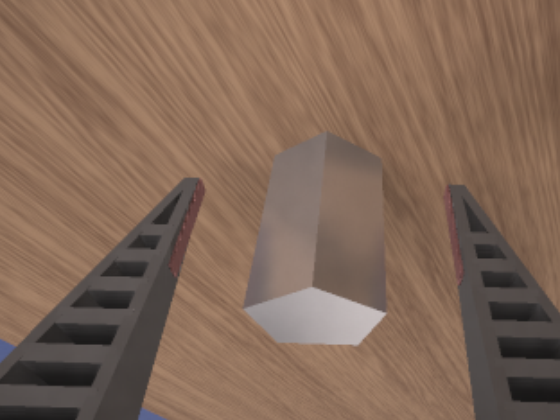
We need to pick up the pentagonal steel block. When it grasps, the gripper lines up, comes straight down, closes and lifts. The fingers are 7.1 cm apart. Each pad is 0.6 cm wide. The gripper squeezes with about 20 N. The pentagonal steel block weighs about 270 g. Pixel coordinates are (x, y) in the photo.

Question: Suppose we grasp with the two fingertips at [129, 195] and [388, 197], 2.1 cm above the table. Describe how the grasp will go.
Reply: It slips out as the fingers close.
